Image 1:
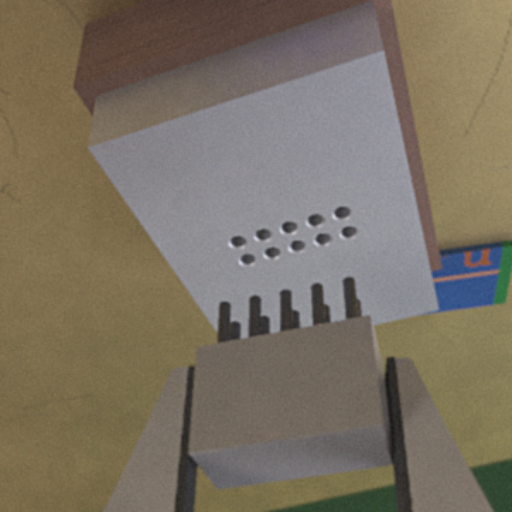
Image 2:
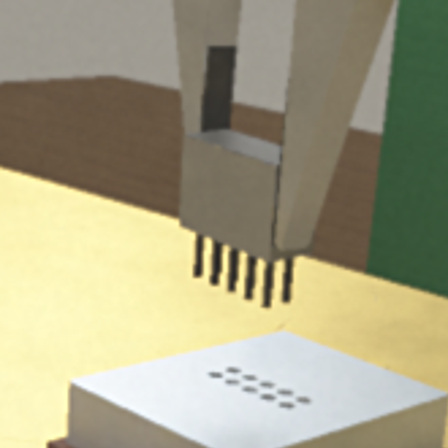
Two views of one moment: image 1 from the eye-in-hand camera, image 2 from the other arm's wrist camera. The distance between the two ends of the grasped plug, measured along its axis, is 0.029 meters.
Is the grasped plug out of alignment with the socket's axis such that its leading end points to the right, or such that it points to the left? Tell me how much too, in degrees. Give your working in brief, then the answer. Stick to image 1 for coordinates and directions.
Leading end at [289, 303]
20 mm back along its center line: [292, 407]
If it were straight, that would be at [297, 410]
The difference has a component of 4.7 px to the left
At about 6.88 px/mm, that's 4.7 / 6.88 = 0.7 mm
Its tail end leans asin(0.7 / 20) = 2° that way, so its leading end points to the right
So: 2° right

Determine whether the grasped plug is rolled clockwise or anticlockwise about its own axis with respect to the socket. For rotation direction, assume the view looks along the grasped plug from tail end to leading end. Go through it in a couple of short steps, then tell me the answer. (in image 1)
Across its leading end, its midline runs from [224, 316] to [357, 290]
Matched to the socket, that would run from [226, 318] to [356, 288]
So it's rolled about 3° clockwise
So: clockwise

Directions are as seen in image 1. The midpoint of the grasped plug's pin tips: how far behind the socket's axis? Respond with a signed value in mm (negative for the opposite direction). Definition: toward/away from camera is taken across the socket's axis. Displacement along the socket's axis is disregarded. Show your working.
Image 1: leading end at [289, 303], socket at [293, 237]
Image 2: leading end at [241, 289], socket at [259, 387]
Let g be the gap along the axis, d the offset away from image 1's camera, and s the offset to the right in image 1
s ≈ -1.4 mm
In image 1 it looks 10.3 mm out along the axis: 0.71 g + 0.71 d + 0.01 s = 10.3
In image 2 it looks -5.4 mm across the axis (right is positive): 0.84 d - 0.54 s = -5.4
Solving: g = 21.9 mm, d = -7.3 mm
So: -7.3

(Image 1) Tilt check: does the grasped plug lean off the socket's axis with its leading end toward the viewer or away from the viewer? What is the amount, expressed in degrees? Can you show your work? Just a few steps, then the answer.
If it were straight, the grasped plug would be seen about 50° from end-on
It's seen about 48° from end-on
Its tail end leans 50 - 48 = 2° toward the viewer, so its leading end points away from the viewer
So: 2° away

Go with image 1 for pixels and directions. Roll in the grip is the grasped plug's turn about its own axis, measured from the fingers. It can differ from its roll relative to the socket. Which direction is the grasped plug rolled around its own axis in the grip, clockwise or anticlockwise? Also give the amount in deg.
11° anticlockwise

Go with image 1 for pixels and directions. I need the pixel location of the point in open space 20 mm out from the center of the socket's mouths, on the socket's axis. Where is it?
[299, 321]

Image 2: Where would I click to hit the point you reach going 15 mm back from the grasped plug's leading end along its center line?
[246, 216]

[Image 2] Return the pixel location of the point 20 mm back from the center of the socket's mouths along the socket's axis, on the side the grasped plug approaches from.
[268, 294]

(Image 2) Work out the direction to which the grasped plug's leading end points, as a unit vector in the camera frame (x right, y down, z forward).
[-0.07, 0.94, 0.35]

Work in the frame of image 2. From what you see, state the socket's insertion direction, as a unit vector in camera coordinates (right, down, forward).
[-0.09, 0.95, 0.29]

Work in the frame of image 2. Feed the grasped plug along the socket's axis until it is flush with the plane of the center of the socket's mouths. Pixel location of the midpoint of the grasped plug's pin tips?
[231, 393]

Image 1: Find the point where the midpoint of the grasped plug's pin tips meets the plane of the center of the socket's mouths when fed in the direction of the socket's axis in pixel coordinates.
[283, 208]
